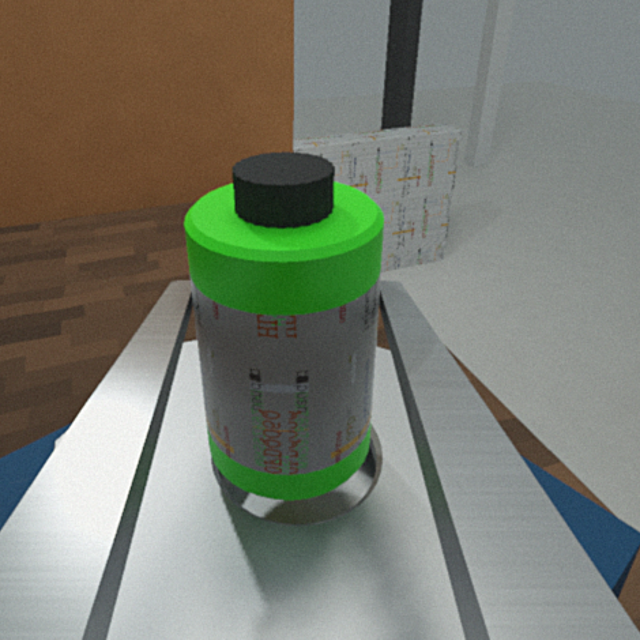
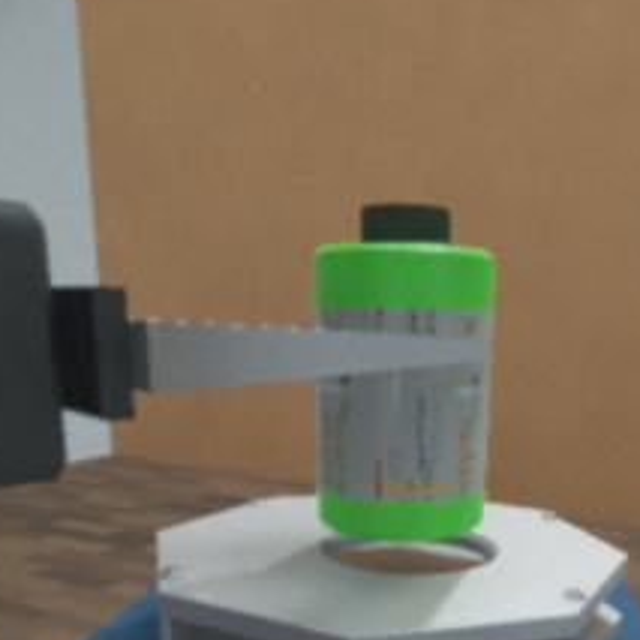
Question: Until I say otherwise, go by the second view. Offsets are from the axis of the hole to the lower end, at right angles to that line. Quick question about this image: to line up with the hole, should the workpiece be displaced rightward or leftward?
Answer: It should be displaced rightward.
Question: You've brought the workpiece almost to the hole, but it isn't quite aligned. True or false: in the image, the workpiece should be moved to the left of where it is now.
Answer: False
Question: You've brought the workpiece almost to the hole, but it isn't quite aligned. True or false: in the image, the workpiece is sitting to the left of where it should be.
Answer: True
